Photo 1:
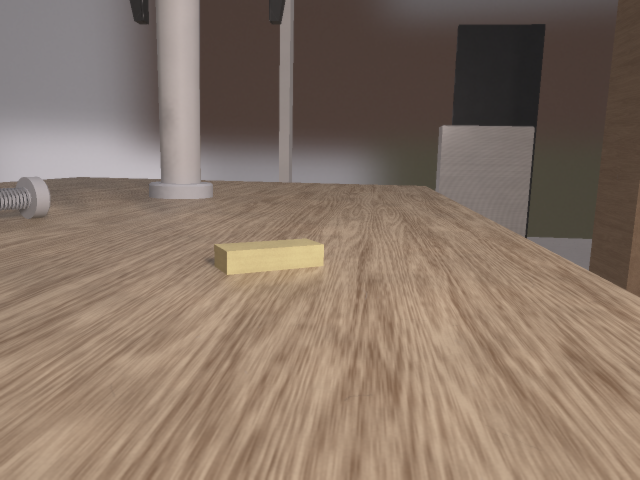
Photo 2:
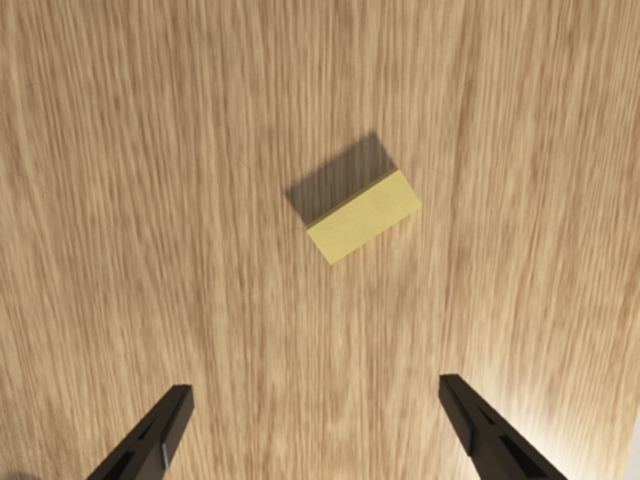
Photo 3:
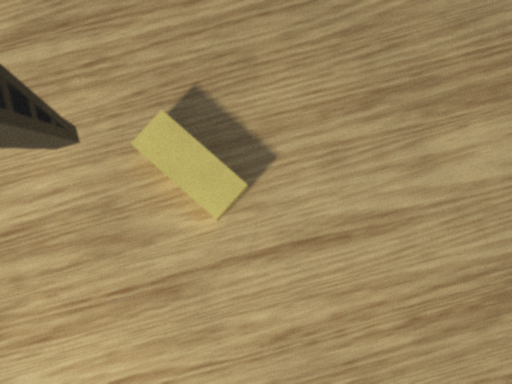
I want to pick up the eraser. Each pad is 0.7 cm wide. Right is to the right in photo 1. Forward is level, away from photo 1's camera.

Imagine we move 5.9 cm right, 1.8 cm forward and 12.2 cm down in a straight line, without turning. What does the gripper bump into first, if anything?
The eraser
